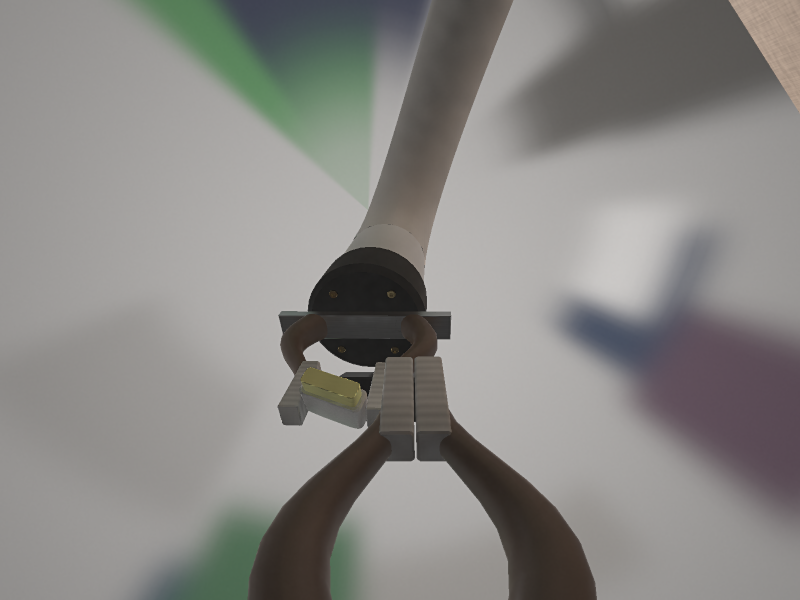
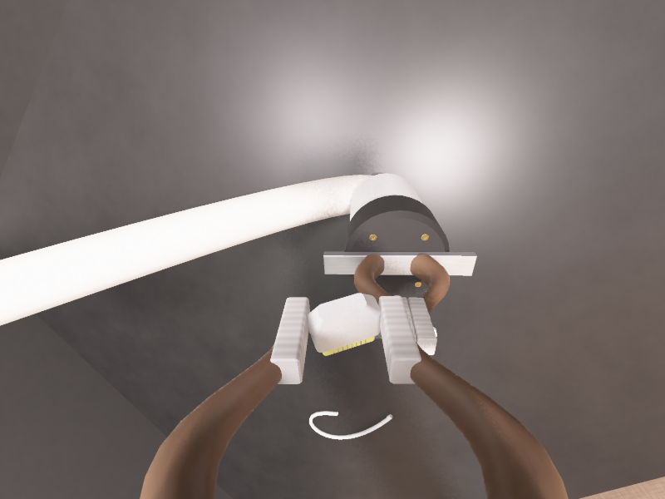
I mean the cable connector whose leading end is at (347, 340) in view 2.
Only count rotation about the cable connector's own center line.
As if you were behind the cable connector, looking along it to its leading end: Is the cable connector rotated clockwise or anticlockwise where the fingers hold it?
Anticlockwise

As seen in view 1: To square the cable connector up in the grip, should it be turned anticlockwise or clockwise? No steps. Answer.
Anticlockwise

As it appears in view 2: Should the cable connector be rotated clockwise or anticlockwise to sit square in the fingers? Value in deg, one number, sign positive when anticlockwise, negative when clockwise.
-16
